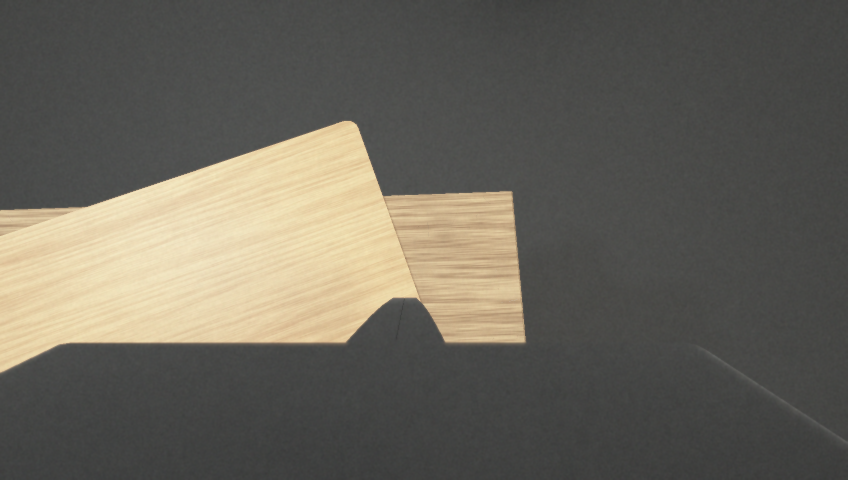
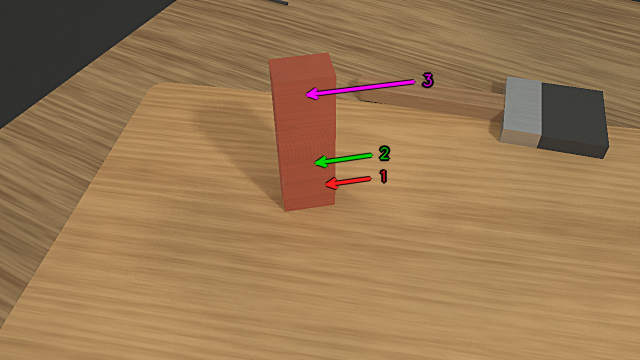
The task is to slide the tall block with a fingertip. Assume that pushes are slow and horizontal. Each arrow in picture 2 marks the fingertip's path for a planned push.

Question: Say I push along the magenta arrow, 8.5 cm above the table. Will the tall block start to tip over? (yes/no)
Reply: yes
